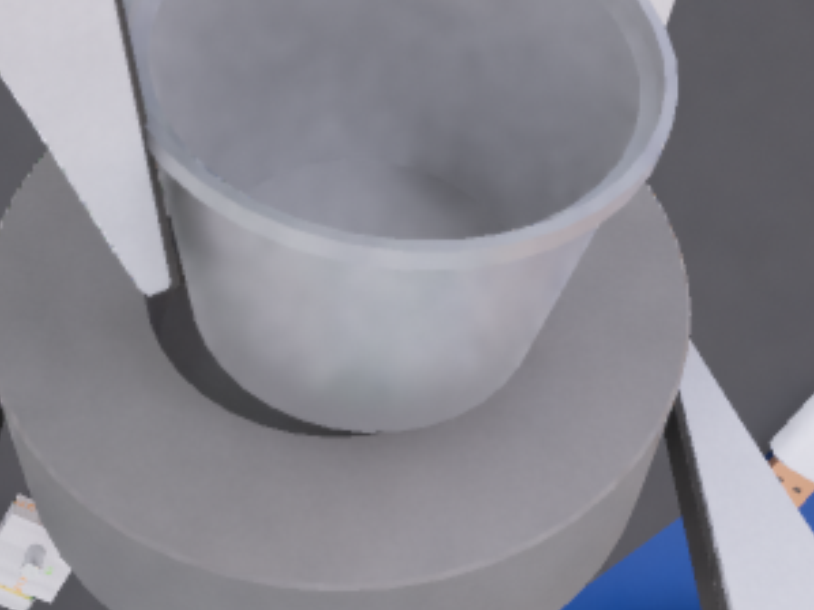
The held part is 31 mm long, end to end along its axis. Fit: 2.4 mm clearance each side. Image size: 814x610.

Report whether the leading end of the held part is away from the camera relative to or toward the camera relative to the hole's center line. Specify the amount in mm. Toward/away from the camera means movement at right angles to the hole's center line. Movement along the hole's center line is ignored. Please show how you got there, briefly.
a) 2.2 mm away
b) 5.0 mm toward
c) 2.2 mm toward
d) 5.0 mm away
Leading end at (366, 285), hole at (336, 275)
Gap along the axis ≈ 5.0 mm
Pushed straight in, it lands at (364, 316)
Its miss has a component of 39.9 px toward the camera
Scale that way ≈ 7.97 px/mm
Offset = 39.9 / 7.97 = 5.0 mm
So: b
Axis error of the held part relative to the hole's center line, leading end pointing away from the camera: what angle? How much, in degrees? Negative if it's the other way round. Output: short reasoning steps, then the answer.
Leading end at (366, 285)
30 mm back along its center line: (400, 43)
If it were straight, that would be at (378, 44)
The difference has a component of 2.1 px away from the camera
At about 8.61 px/mm, that's 2.1 / 8.61 = 0.2 mm
Its tail end leans asin(0.2 / 30) = 0° that way
So: 0
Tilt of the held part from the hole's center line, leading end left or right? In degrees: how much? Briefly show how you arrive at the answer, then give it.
Leading end at (366, 285)
30 mm back along its center line: (400, 43)
If it were straight, that would be at (378, 44)
The difference has a component of 22.5 px right
At about 12.87 px/mm, that's 22.5 / 12.87 = 1.7 mm
Its tail end leans asin(1.7 / 30) = 3° that way, so its leading end points left
So: 3 degrees left
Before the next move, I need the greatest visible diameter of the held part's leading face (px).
347
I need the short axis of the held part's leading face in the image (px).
270
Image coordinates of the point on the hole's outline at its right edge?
(524, 282)
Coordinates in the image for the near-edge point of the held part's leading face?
(362, 431)
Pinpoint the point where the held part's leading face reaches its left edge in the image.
(191, 272)
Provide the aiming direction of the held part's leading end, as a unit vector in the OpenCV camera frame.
[-0.12, 0.63, 0.76]
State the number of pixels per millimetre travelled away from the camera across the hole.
7.8
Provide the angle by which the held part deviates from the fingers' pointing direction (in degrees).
12
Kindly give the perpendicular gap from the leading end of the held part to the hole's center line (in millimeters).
5.8
